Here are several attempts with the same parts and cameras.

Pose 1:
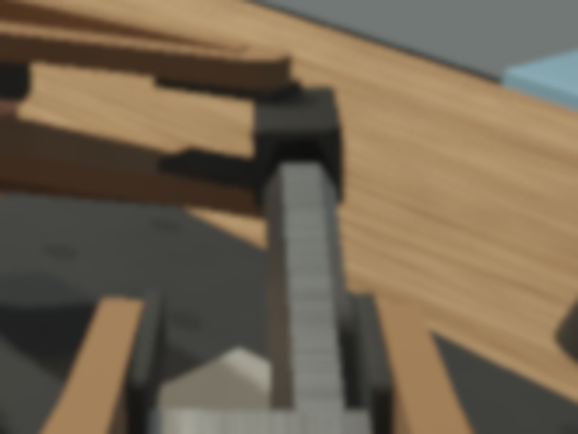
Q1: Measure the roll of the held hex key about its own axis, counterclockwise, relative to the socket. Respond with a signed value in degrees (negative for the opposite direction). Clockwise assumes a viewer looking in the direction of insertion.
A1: -2
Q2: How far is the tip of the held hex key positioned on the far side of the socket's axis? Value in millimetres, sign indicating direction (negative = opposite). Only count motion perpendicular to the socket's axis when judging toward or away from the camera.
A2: 0
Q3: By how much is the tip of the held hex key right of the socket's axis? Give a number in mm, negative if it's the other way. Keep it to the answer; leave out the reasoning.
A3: 0
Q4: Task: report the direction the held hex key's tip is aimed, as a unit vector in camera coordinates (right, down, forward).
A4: [0.02, -0.47, 0.88]

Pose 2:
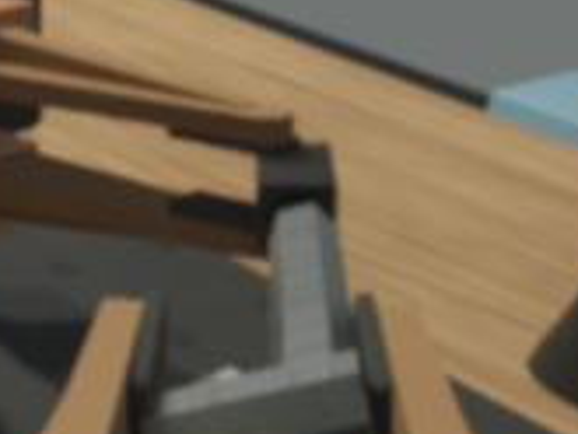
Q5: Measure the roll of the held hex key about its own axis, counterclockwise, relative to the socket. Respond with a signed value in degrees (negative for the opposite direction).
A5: 15
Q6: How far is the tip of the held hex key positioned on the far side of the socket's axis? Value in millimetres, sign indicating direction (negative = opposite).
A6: -7
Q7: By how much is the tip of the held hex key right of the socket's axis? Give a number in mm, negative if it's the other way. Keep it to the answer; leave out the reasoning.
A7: 1
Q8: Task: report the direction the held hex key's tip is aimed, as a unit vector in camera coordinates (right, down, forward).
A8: [0.03, -0.22, 0.97]

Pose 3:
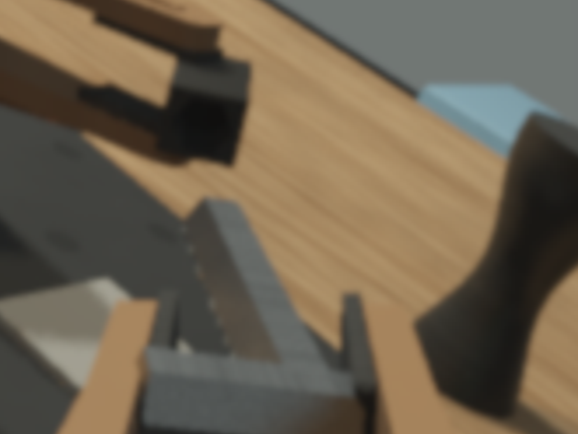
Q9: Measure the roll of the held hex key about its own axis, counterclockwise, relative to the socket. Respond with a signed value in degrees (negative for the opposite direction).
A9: -1
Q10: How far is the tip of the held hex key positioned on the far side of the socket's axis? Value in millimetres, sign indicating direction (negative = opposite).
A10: 5
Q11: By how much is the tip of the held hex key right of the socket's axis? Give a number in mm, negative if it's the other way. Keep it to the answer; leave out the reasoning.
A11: 4
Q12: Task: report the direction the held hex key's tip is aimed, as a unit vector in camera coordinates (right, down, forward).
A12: [-0.19, -0.27, 0.94]

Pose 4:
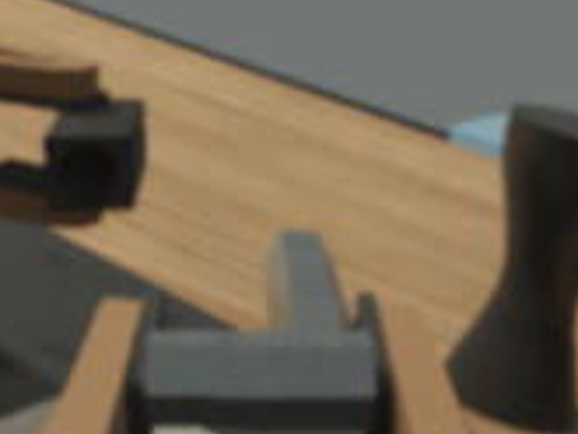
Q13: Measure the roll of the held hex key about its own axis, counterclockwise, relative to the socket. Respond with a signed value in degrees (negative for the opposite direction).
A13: -1
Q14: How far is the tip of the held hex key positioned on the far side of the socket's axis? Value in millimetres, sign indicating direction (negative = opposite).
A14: 6
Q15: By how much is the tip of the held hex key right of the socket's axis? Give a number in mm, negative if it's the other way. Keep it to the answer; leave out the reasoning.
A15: 31
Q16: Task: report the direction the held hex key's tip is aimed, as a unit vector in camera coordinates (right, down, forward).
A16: [0.01, -0.09, 1.00]

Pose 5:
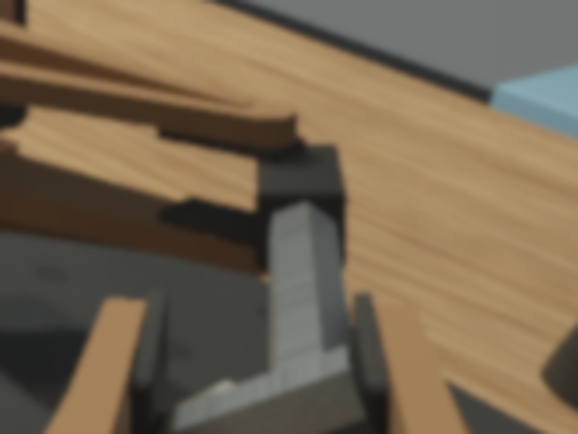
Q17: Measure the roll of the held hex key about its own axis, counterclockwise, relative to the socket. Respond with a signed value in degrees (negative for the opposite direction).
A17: 22
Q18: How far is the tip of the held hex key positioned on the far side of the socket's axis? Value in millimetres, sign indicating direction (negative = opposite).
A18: -2
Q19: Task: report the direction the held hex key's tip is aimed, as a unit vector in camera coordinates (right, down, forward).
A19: [0.03, -0.23, 0.97]

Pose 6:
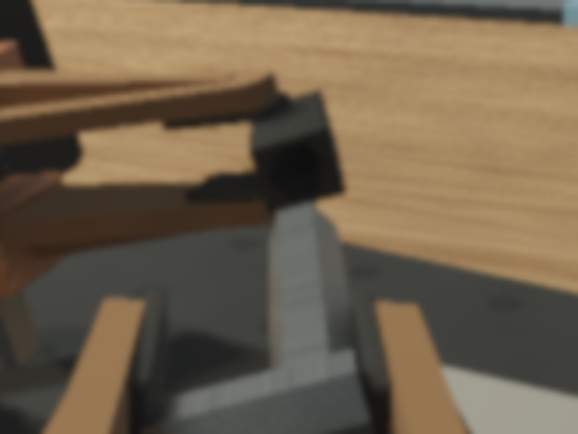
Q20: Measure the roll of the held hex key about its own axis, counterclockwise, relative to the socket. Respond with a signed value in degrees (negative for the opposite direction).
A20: 0
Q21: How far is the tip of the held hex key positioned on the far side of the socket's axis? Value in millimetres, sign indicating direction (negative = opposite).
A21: 0
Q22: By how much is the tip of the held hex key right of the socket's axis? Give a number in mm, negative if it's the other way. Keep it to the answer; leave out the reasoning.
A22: 0
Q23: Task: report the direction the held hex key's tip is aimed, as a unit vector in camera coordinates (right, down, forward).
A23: [0.03, -0.23, 0.97]
